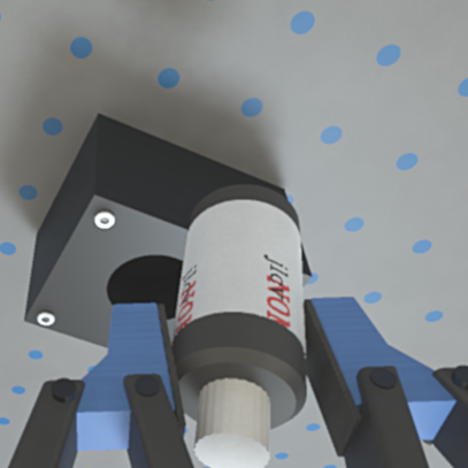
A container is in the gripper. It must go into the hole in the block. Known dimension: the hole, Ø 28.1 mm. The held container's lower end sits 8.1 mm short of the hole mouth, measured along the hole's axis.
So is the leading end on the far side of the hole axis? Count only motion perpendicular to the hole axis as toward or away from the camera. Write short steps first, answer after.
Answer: Leading end at (243, 222), hole at (153, 289)
Gap along the axis ≈ 8.1 mm
Pushed straight in, it lands at (239, 203)
Its miss has a component of 74.3 px towards the camera
Scale that way ≈ 2.68 px/mm
Offset = 74.3 / 2.68 = 27.7 mm
So: No
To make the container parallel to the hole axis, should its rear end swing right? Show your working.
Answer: Leading end at (243, 222)
50 mm back along its center line: (235, 379)
If it were straight, that would be at (279, 381)
The difference has a component of 43.3 px left
At about 5.24 px/mm, that's 43.3 / 5.24 = 8.3 mm
Its rear end leans asin(8.3 / 50) = 10° that way, so its leading end points right
So: Yes
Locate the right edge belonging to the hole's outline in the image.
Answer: (201, 284)
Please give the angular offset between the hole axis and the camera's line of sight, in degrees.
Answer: 45°
